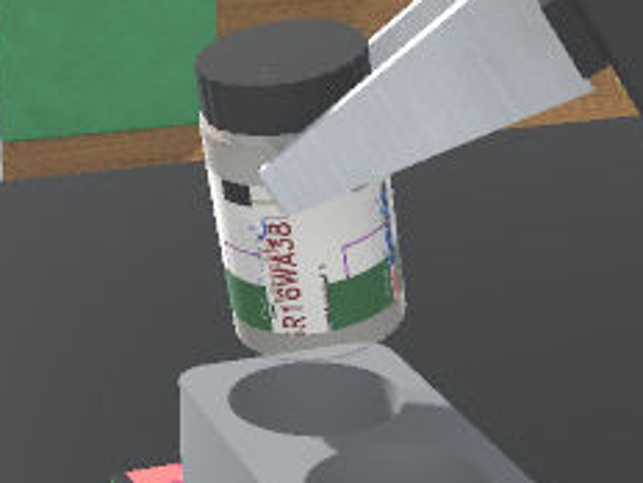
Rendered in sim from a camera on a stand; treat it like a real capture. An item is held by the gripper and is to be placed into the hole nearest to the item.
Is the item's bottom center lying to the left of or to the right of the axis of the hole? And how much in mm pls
Right, 1.2 mm

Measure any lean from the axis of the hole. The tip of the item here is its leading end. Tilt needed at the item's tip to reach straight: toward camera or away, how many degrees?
Toward, 6.7°

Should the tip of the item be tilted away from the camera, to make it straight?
No

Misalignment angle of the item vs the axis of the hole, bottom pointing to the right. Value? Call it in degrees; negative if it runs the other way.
+8.1

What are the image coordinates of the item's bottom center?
(321, 321)

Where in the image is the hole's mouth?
(315, 397)

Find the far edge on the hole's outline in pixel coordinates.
(316, 362)

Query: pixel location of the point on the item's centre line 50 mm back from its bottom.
(293, 135)

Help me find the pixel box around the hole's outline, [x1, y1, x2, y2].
[227, 362, 402, 436]

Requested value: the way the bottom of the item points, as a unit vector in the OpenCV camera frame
[0.12, 0.86, 0.49]

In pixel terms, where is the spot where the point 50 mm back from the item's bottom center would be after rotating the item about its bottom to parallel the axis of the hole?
(323, 125)

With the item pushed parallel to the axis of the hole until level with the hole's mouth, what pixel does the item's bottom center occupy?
(320, 388)

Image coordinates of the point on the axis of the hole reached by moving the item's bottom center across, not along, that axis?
(316, 330)

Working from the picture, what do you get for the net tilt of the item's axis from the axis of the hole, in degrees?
10.5 degrees
